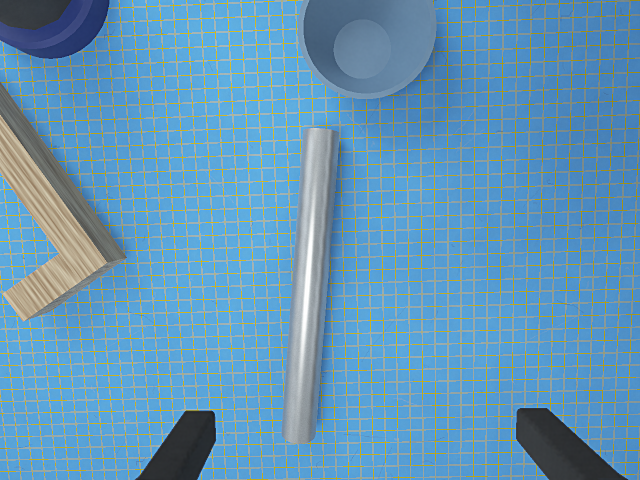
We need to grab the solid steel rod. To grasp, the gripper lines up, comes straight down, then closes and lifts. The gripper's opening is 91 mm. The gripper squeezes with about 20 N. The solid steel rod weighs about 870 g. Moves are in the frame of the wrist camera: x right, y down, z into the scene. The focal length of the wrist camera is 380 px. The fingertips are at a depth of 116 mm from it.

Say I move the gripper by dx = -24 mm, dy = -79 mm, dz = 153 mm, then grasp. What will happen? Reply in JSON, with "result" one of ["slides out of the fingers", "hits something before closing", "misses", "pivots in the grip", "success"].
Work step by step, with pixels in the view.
Open fingertips: [241, 208] and [369, 206]
Their height above the table: 12 mm
Way in: clear.
The fingers overlap it by 14 mm from their tips.
Width at the pads: 25 mm
Once gripped, the pads press on it head-on.
Weight: about 870 g
Center of mass: [309, 287], 58 mm horizontally from the middle of where it's gripped
That's more twist than the pads can resist.
Answer: {"result": "pivots in the grip"}
